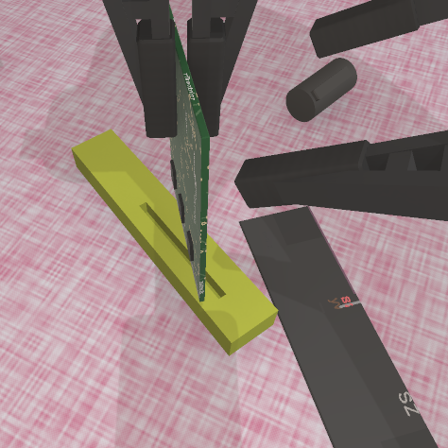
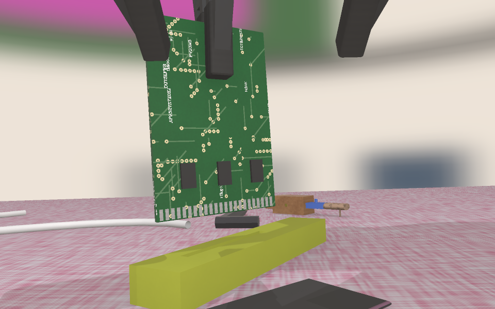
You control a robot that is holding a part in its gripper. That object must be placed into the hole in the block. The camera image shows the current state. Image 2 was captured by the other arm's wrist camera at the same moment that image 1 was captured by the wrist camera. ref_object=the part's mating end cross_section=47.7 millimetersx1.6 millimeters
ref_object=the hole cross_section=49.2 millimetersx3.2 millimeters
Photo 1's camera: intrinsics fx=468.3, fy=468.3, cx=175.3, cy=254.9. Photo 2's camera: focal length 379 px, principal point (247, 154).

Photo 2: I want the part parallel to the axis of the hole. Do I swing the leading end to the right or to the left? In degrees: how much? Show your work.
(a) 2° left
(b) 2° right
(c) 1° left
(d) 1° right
Leading end at (220, 213)
30 mm back along its center line: (215, 129)
If it were straight, that would be at (217, 129)
The difference has a component of 2.6 px to the left
At about 2.79 px/mm, that's 2.6 / 2.79 = 0.9 mm
Its rear end leans asin(0.9 / 30) = 2° that way, so its leading end points to the right
Final answer: a
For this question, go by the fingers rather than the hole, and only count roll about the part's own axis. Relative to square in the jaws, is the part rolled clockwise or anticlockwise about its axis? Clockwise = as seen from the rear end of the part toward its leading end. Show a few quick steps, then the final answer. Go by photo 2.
Across its leading end, its midline runs from (157, 222) to (273, 206)
Square in the fingers, that would run from (154, 221) to (278, 206)
So it's rolled about 10° anticlockwise
Final answer: anticlockwise
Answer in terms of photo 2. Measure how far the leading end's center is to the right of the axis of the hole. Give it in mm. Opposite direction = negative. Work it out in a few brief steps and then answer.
Leading end at (220, 213), hole at (229, 241)
Gap along the axis ≈ 10.9 mm
Pushed straight in, it lands at (221, 244)
Its miss has a component of 7.5 px to the left
Scale that way ≈ 2.78 px/mm
Offset = 7.5 / 2.78 = 2.7 mm
Final answer: -2.7
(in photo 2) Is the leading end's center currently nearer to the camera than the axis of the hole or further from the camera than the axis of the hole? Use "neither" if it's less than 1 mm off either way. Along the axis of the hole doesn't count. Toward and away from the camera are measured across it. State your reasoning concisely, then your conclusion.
Photo 2: leading end at (220, 213), hole at (229, 241)
Photo 1: leading end at (187, 238), hole at (179, 247)
Let g be the gap along the axis, d the offset away from photo 2's camera, and s the offset to the right in photo 2
s ≈ -2.7 mm
In photo 2 it looks 10.0 mm out along the axis: 0.98 g + 0.19 d = 10.0
In photo 1 it looks 2.6 mm across the axis (right is positive): -0.94 d + 0.35 s = 2.6
Solving: g = 10.9 mm, d = -3.8 mm
Final answer: nearer
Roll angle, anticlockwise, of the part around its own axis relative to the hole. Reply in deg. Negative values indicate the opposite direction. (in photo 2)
-25
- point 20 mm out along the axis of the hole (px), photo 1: (178, 212)
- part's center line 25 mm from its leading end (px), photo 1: (186, 190)
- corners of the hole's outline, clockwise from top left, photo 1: (139, 205), (146, 202), (226, 294), (218, 299)
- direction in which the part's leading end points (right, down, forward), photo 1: [0.04, 0.52, 0.85]
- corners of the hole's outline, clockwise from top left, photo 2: (180, 255), (259, 230), (265, 231), (187, 256)
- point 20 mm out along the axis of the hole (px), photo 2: (227, 187)
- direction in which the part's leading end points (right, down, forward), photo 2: [0.07, 1.00, -0.04]
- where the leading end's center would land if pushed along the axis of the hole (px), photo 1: (187, 255)
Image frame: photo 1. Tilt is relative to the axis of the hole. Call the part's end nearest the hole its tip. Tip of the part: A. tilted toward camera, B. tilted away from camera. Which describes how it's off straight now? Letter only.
B
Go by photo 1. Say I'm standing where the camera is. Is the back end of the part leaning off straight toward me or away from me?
Toward
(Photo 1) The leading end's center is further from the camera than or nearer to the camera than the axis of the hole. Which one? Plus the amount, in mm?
nearer, 3.8 mm
